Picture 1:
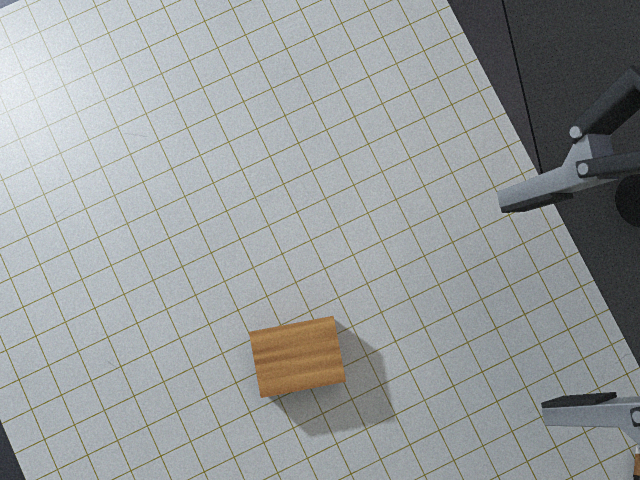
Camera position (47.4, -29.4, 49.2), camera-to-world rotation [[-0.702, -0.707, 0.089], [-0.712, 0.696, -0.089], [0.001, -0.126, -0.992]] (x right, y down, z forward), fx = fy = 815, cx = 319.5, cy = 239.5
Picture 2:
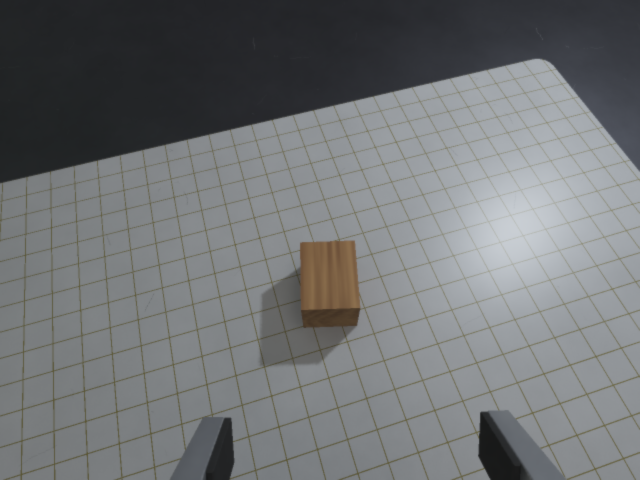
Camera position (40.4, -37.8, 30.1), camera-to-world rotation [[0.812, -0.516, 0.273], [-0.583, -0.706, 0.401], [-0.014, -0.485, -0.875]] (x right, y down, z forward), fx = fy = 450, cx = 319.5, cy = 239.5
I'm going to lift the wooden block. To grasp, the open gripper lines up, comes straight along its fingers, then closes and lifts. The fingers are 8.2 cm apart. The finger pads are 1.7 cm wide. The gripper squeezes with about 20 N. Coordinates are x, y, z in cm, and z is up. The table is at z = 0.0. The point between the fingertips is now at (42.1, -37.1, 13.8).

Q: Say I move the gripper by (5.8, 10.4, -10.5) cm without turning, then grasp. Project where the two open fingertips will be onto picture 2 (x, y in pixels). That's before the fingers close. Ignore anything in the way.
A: (258, 261) and (381, 258)

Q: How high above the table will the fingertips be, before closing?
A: 3.2 cm

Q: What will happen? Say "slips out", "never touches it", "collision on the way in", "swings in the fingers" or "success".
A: success

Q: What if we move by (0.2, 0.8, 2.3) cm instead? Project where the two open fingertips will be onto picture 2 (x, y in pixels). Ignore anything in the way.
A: (210, 405) and (485, 398)

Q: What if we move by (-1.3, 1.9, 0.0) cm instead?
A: (171, 416) and (411, 410)

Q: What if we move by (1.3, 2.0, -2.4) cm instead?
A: (245, 380) and (447, 375)

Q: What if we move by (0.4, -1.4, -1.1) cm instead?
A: (269, 472) and (507, 467)
